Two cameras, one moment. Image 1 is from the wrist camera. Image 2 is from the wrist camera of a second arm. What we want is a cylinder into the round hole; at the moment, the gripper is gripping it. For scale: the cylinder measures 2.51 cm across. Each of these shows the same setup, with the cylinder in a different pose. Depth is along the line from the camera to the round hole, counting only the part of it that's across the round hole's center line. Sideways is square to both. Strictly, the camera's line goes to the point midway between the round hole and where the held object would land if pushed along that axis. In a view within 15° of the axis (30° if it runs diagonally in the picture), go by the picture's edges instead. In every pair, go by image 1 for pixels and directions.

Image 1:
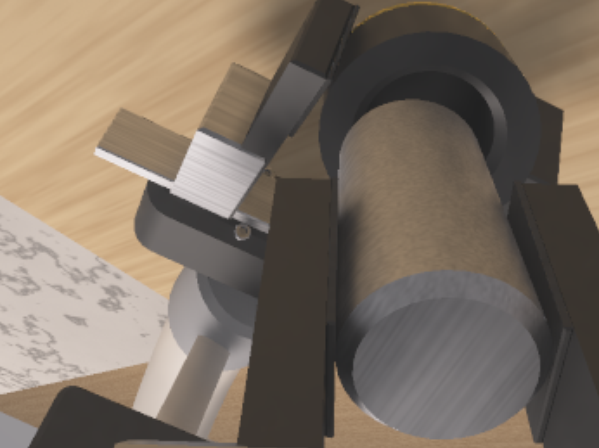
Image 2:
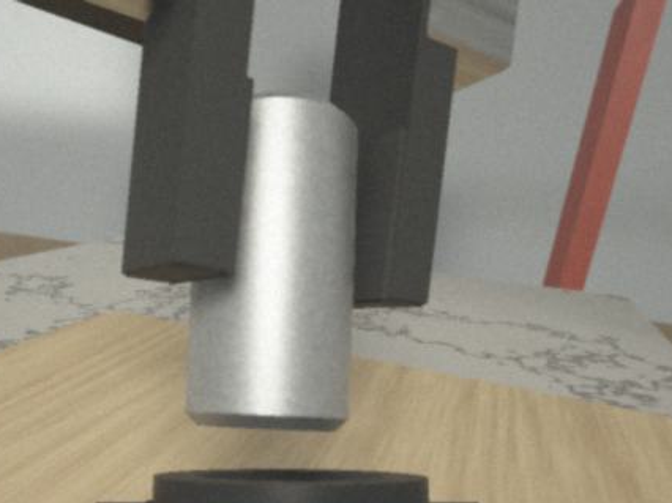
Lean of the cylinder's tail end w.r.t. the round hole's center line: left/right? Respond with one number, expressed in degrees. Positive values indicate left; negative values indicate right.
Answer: -1
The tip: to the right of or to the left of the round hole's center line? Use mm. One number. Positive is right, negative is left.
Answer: -4.3
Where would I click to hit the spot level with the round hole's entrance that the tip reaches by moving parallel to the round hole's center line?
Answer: (406, 140)
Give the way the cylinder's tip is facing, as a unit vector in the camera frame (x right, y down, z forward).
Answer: [0.02, -0.36, 0.93]

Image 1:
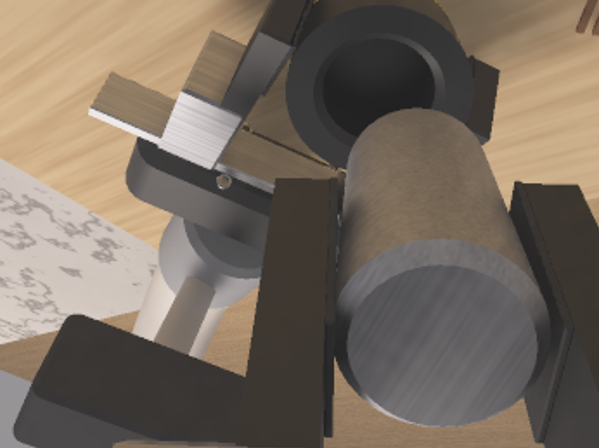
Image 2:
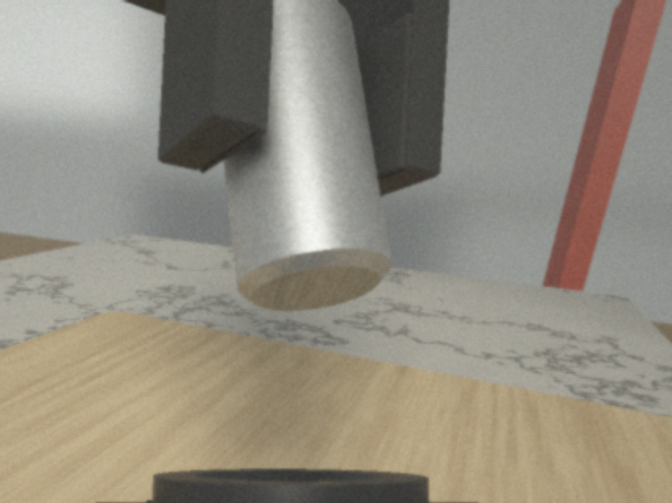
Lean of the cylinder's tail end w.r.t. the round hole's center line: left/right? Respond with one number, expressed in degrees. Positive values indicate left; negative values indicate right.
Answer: 1
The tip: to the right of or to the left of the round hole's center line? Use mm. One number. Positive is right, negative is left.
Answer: 5.1
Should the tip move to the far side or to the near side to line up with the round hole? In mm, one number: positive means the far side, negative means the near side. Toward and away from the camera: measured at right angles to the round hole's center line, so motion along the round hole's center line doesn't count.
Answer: -1.8
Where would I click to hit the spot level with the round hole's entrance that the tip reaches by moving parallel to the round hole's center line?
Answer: (403, 99)
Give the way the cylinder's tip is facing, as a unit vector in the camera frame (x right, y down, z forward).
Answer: [0.07, -0.25, 0.97]

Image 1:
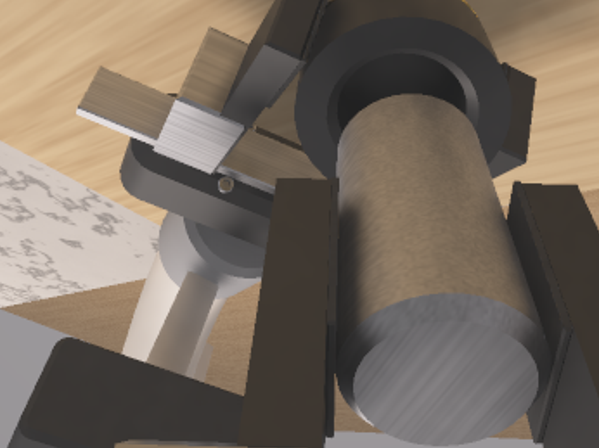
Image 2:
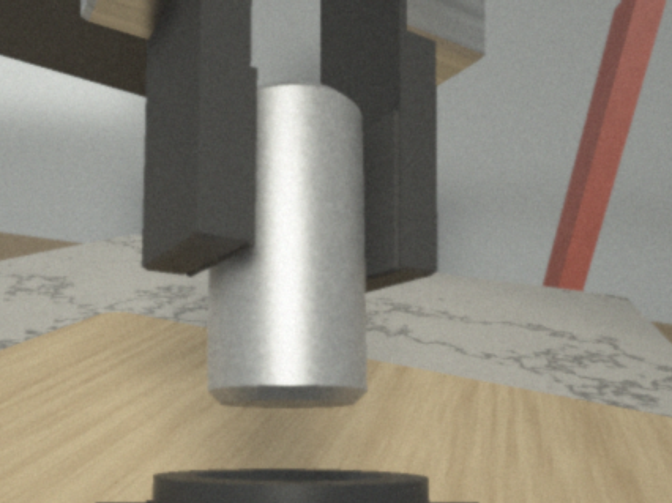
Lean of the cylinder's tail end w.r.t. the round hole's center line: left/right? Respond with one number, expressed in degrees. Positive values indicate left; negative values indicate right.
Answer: -1
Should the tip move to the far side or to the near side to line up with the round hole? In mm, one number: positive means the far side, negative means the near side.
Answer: -0.1
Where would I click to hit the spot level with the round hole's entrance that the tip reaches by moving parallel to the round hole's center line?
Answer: (402, 117)
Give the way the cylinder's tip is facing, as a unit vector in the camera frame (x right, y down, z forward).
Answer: [0.01, -0.44, 0.90]

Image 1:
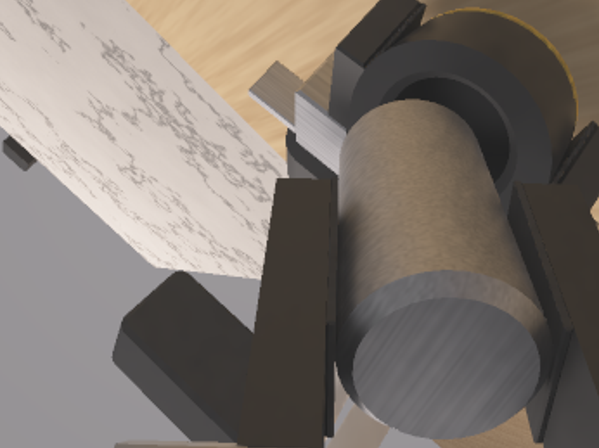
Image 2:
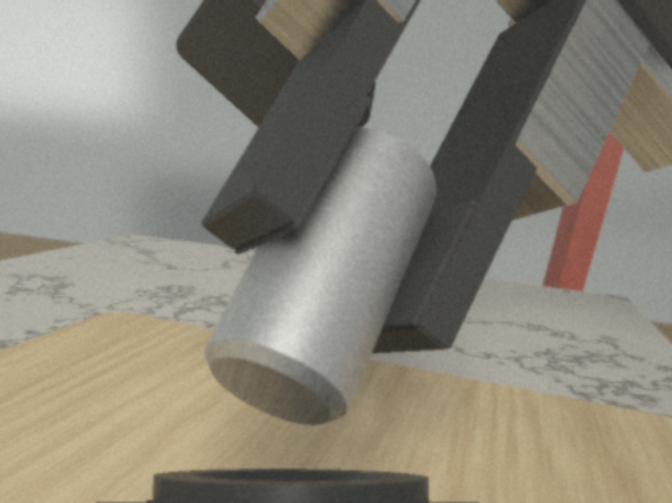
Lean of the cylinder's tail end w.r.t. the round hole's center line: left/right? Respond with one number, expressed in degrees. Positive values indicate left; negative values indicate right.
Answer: -24
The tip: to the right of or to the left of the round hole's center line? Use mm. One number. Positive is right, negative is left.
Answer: -2.6
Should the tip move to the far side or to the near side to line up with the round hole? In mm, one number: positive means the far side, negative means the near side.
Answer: 1.3
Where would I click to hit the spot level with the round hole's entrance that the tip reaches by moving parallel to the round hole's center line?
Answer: (435, 128)
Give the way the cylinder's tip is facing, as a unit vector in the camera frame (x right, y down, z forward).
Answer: [0.02, -0.36, 0.93]

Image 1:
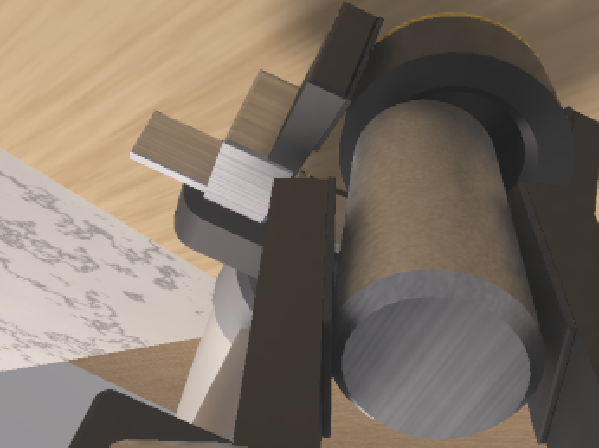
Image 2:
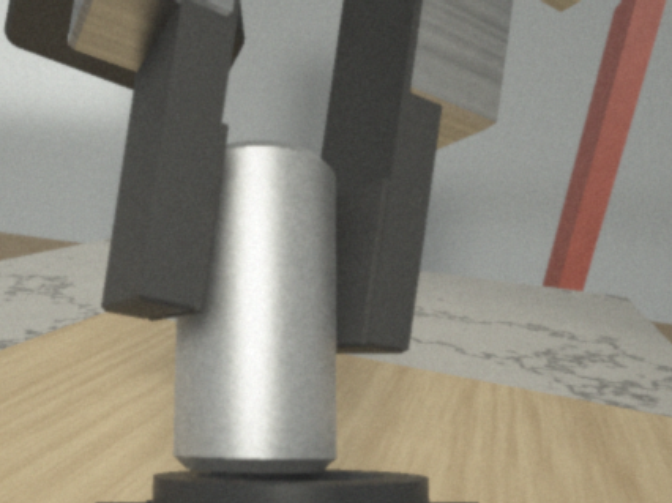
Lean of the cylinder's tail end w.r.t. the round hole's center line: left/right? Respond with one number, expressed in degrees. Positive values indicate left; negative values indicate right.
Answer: -1
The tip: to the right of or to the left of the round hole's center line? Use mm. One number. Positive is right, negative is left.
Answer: -5.4
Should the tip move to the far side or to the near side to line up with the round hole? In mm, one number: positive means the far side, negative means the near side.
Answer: 1.2
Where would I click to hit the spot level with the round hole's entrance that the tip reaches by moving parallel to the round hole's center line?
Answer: (423, 155)
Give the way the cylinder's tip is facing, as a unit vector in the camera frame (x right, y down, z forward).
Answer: [0.10, -0.36, 0.93]

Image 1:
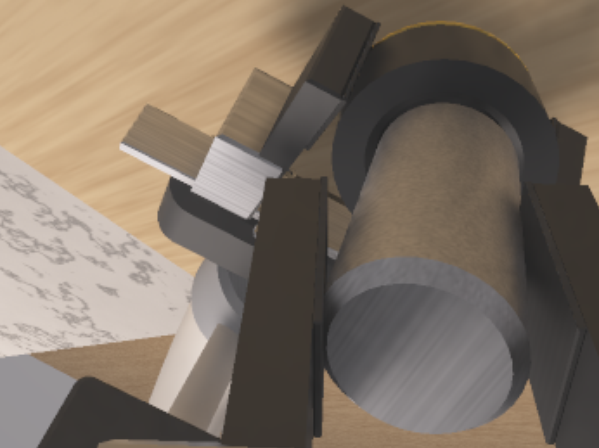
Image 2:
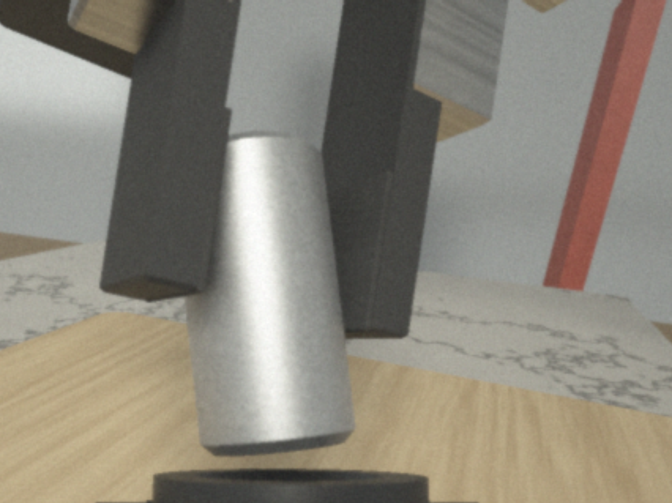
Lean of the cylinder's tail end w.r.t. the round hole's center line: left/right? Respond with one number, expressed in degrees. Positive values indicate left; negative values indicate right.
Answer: 6
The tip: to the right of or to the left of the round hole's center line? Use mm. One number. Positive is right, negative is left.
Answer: 0.7
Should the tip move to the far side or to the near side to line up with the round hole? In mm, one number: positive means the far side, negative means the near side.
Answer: 2.5
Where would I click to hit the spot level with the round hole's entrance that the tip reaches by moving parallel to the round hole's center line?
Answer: (445, 152)
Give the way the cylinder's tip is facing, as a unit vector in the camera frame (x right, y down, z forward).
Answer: [0.23, -0.32, 0.92]
